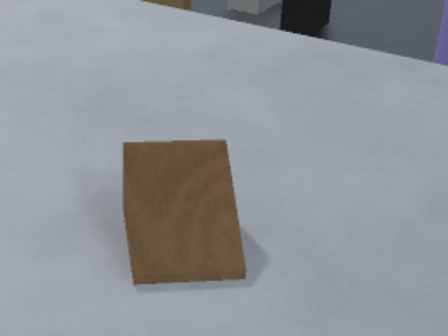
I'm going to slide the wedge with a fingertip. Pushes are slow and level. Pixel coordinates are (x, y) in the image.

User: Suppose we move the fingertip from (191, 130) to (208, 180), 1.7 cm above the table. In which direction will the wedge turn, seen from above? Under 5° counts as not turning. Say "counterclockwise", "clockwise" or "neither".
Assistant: clockwise
